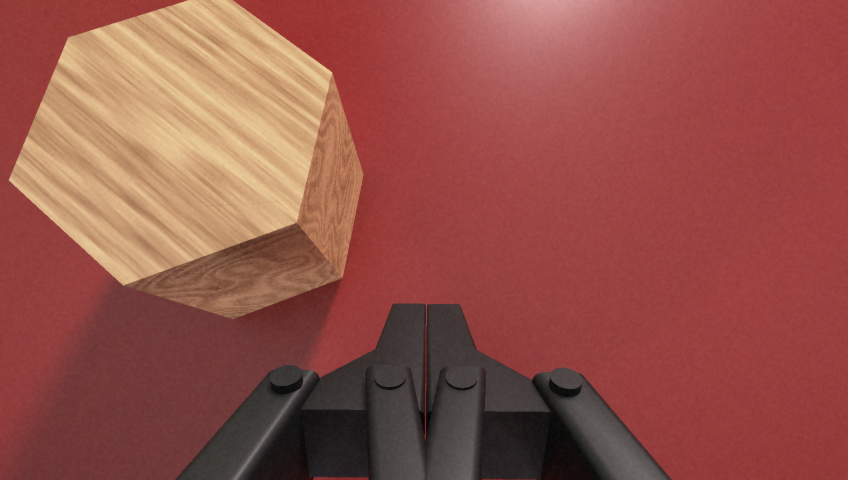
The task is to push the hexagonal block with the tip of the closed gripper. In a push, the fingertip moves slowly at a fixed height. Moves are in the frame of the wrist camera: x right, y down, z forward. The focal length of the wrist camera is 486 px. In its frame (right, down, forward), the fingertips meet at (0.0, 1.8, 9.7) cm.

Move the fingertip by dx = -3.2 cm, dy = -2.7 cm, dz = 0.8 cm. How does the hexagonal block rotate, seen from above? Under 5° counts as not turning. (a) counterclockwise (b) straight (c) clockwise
b

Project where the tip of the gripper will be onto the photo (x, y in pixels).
(278, 201)

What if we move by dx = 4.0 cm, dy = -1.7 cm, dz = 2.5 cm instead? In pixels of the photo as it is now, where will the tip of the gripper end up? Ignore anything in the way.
(585, 246)
